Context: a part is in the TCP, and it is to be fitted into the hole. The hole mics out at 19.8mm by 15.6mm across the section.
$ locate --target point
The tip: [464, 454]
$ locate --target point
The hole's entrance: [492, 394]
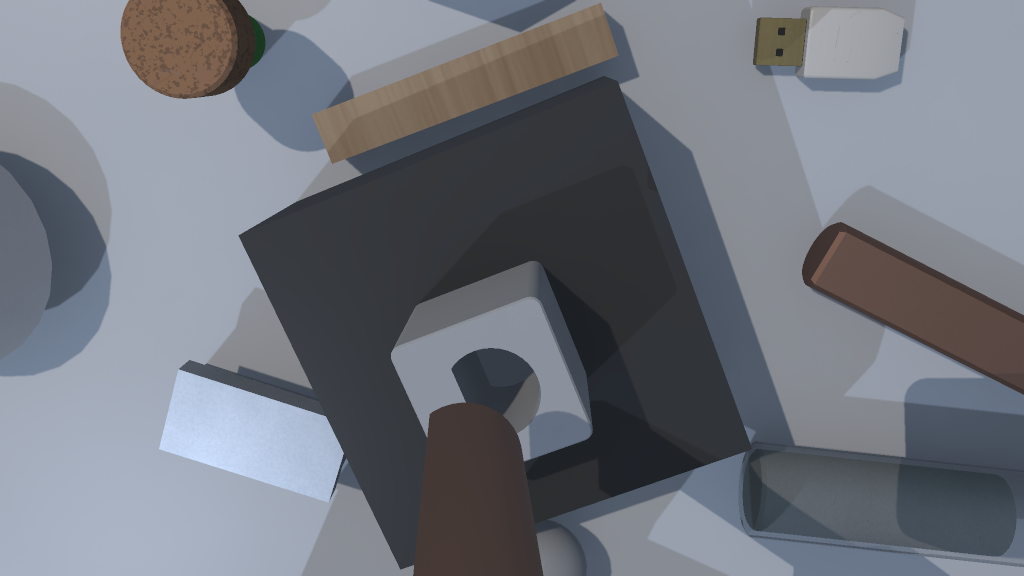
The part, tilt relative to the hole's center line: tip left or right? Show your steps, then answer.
Tip at [464, 454]
30 mm back along its center line: [465, 540]
If it were straight, that would be at [444, 550]
The difference has a component of 18.7 px right
At about 7.31 px/mm, that's 18.7 / 7.31 = 2.6 mm
Its tail end leans asin(2.6 / 30) = 5° that way, so its tip points left
Answer: left
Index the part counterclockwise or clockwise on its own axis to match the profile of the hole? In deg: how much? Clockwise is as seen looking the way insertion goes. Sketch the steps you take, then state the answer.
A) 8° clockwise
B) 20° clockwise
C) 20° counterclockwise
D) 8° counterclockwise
Across its tip, its midline runs from [426, 456] to [502, 452]
Matched to the hole, that would run from [429, 468] to [499, 440]
So it's rolled about 20° clockwise
Answer: C
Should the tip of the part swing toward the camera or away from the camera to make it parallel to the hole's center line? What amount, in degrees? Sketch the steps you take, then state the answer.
If it were straight, the part would be seen about 26° from end-on
It's seen about 23° from end-on
Its tail end leans 26 - 23 = 3° toward the camera, so its tip points away from the camera
Answer: toward, 3°
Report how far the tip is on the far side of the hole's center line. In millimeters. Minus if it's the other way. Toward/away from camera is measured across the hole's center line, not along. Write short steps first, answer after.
Tip at [464, 454], hole at [492, 394]
Gap along the axis ≈ 30.0 mm
Pushed straight in, it lands at [478, 389]
Its miss has a component of 2.0 px toward the camera
Scale that way ≈ 4.61 px/mm
Offset = 2.0 / 4.61 = 0.4 mm
Answer: -0.4
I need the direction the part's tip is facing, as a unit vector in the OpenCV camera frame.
[-0.06, -0.21, 0.98]
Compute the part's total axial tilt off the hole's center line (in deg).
6°
